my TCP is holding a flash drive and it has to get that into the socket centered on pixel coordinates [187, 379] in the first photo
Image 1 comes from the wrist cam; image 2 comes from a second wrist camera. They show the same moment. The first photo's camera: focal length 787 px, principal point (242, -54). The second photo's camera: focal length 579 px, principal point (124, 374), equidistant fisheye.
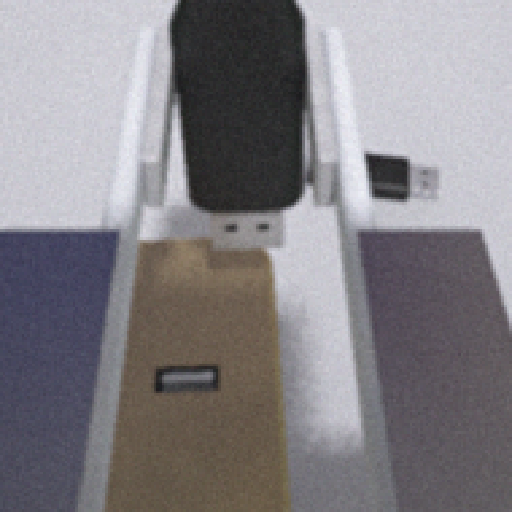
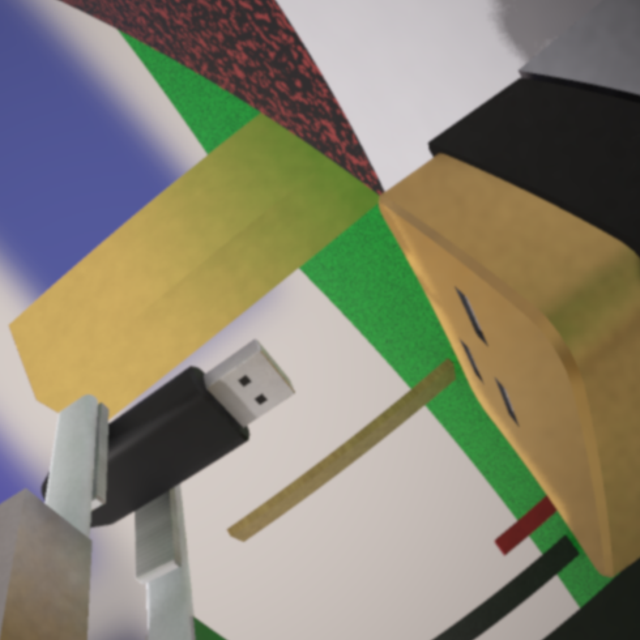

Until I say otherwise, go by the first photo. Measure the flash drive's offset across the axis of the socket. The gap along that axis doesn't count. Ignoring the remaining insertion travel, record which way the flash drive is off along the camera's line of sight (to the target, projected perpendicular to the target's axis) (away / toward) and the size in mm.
Away, 4 mm
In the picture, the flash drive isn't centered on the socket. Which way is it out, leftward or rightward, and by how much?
Rightward, 12 mm
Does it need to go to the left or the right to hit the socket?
left
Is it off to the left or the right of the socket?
right
